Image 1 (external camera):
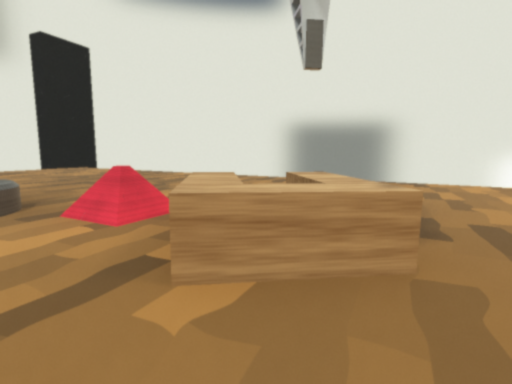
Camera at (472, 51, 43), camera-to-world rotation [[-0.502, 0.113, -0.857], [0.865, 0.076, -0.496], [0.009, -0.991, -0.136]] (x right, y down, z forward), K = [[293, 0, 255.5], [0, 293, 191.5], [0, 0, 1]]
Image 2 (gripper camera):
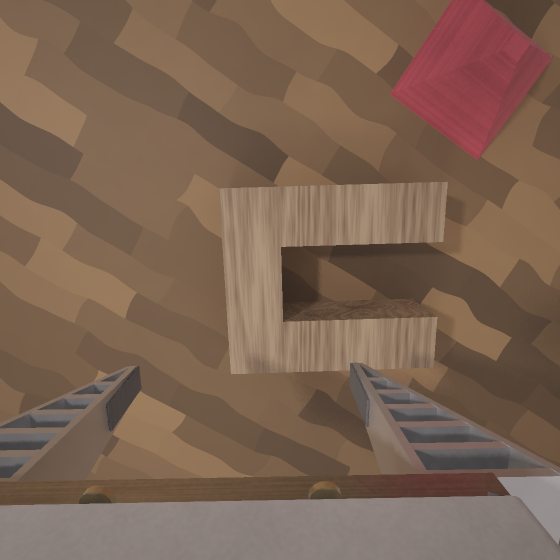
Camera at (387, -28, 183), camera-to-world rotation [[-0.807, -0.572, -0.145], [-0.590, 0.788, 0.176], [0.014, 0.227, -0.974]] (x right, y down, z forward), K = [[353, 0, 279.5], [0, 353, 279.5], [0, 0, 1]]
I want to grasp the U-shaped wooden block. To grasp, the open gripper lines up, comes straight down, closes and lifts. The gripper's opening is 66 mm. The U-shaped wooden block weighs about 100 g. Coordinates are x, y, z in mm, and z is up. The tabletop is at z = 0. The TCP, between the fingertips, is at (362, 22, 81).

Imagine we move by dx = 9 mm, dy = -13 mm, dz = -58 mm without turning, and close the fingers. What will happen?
It's held firmly, and lifts cleanly.

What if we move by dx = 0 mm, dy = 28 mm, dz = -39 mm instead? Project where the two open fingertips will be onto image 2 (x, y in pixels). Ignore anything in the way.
(140, 379) and (292, 377)

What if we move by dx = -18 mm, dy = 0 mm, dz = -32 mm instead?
(207, 361) and (367, 359)

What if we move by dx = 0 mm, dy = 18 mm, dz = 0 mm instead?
(111, 419) and (314, 415)

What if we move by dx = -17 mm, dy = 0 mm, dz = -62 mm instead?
(218, 333) and (351, 331)

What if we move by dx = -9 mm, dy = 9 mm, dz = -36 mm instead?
(179, 361) and (334, 358)

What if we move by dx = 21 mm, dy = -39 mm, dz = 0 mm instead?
(148, 236) and (377, 233)
